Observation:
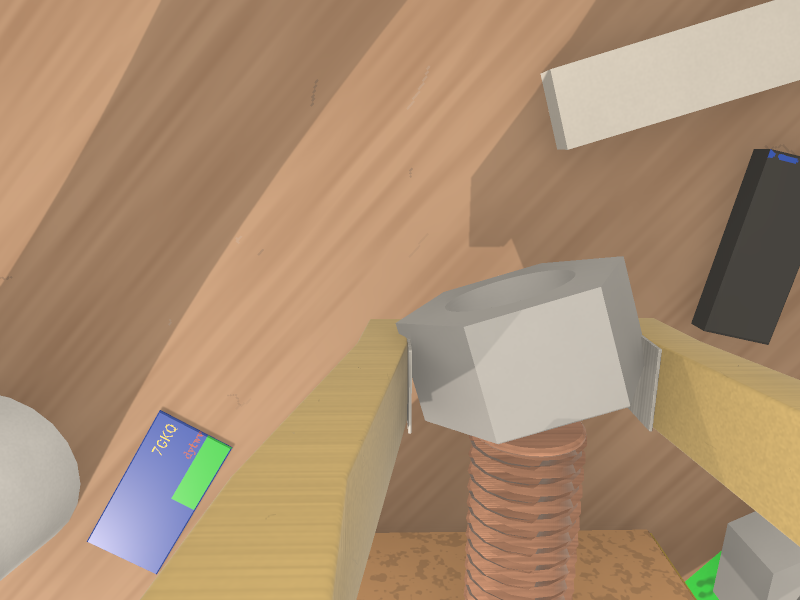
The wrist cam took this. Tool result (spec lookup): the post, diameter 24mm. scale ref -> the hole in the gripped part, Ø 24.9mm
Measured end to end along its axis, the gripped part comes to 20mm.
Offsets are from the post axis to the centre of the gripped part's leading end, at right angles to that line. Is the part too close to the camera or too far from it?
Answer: Too close
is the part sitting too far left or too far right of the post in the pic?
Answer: too far right
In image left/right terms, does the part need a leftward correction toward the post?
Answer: Yes
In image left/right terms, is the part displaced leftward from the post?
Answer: No
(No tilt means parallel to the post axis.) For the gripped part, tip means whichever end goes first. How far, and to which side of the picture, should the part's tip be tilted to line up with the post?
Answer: 17.5° to the left
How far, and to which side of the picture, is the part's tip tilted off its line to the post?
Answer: 17.5° to the right
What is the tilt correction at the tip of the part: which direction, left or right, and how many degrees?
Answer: Left, 17.5°
